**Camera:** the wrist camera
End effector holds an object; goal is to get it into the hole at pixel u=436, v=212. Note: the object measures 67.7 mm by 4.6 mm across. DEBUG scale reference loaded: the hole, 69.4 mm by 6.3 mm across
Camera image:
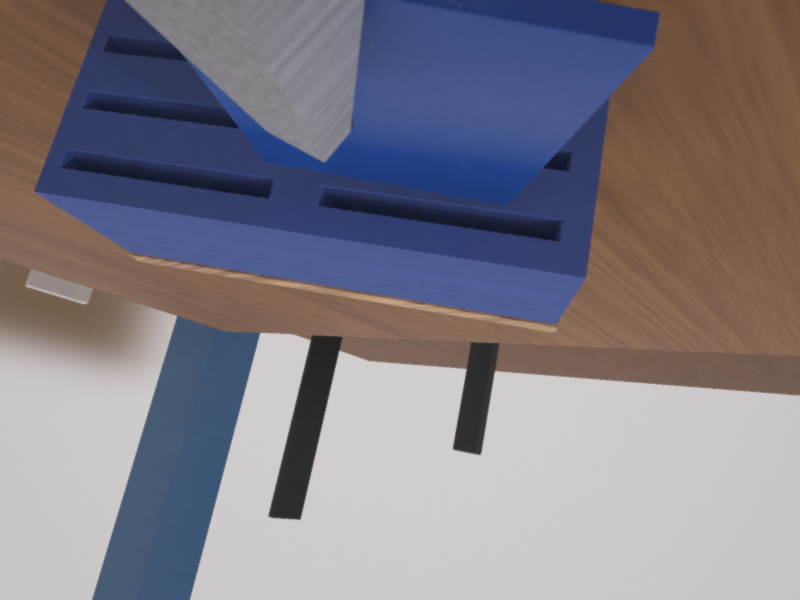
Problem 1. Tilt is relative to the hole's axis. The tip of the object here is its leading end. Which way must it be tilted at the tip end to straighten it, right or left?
right
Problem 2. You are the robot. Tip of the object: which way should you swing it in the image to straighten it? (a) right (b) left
a
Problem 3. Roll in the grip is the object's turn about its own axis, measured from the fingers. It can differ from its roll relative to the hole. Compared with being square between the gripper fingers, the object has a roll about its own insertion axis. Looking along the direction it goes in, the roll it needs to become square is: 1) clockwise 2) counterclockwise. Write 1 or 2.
1
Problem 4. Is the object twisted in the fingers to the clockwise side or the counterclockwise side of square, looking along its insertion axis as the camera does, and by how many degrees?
the counterclockwise side, 24 degrees
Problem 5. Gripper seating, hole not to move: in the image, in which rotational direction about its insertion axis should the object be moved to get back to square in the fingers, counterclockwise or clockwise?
Clockwise
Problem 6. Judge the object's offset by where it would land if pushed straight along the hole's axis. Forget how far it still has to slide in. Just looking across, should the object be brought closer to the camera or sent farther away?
closer
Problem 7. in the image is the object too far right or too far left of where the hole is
too far left
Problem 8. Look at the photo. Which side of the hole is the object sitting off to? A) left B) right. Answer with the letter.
A
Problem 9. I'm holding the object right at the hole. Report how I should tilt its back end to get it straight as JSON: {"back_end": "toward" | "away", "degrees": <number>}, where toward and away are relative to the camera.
{"back_end": "away", "degrees": 14}
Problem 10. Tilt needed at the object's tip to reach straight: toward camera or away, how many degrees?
Toward, 14°
